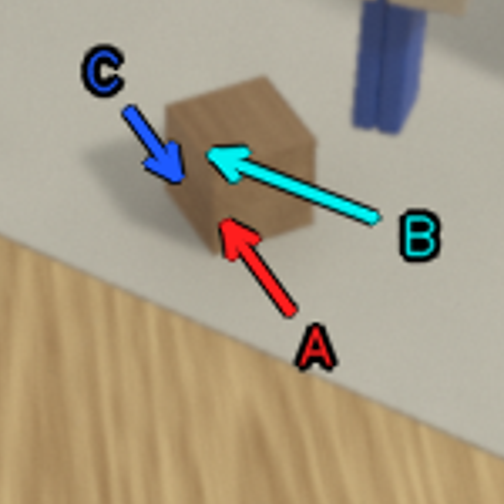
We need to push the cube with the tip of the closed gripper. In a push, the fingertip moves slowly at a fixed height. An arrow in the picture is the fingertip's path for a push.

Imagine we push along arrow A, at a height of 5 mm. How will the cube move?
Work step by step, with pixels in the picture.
The push goes from (290, 311) to (227, 225).
In the picture, it goes mostly up.
The center of mass is at (239, 165). Projected to the push's height, it's at (238, 192).
The push's line passes left of the center of mass.
Pushing up, left of the center of mass, turns it clockwise.
Answer: It slides, and turns clockwise by about 30° (seen from above).
